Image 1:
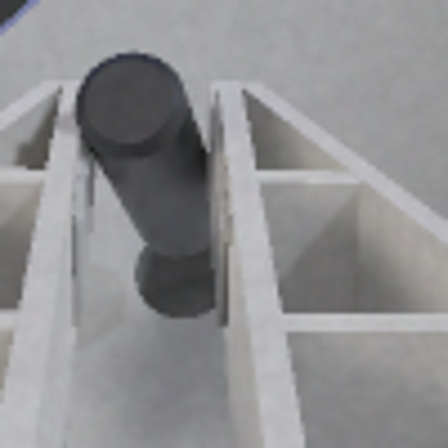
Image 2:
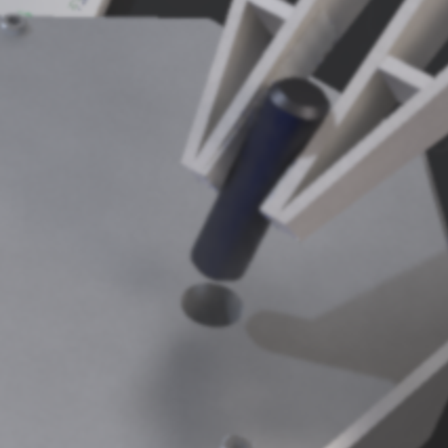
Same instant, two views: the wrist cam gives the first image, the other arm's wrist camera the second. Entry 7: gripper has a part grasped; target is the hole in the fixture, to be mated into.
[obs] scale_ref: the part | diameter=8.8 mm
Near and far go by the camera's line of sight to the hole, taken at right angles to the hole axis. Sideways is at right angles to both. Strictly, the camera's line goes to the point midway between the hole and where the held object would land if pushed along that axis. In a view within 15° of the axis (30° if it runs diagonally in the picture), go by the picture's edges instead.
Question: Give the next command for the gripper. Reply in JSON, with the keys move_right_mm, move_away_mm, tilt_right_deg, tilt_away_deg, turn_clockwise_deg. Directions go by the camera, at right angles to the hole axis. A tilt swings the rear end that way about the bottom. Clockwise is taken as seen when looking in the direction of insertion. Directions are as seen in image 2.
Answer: {"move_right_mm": 1.1, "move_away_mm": 1.7, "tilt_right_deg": -8, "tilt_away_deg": -6, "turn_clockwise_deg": 0}
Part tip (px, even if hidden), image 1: (180, 214)
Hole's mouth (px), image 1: (183, 273)
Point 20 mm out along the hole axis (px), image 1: (174, 186)
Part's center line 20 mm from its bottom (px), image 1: (151, 151)
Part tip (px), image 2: (215, 266)
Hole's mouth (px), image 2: (212, 305)
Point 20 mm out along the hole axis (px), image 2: (239, 209)
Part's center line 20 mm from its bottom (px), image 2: (267, 163)
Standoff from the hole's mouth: 10 mm
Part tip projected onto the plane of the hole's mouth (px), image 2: (203, 310)
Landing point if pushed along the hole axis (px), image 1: (184, 254)
